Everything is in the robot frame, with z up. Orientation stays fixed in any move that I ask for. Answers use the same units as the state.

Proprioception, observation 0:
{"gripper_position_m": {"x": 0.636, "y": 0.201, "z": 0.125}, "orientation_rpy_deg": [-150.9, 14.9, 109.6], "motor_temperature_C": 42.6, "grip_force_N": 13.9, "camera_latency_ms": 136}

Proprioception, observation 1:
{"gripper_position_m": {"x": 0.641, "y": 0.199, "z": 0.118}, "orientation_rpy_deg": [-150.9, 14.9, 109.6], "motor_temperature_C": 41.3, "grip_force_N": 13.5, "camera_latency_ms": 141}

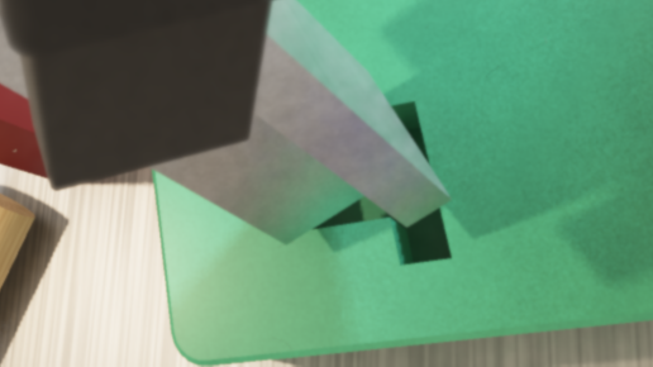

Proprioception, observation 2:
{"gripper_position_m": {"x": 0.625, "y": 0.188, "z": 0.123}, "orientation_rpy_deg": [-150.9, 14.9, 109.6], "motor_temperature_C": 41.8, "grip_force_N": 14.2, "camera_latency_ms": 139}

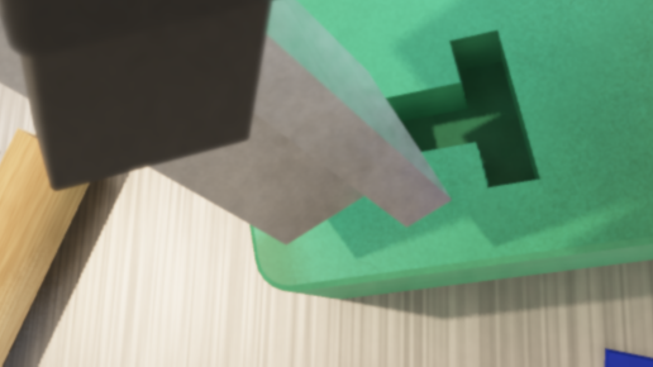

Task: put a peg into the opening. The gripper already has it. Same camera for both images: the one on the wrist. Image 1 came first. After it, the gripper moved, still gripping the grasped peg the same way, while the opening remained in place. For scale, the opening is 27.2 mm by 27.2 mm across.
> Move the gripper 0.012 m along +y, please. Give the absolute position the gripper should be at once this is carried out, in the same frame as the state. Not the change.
{"x": 0.625, "y": 0.200, "z": 0.123}
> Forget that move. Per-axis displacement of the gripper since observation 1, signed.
{"x": -0.016, "y": -0.011, "z": 0.005}
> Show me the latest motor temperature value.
41.8 C
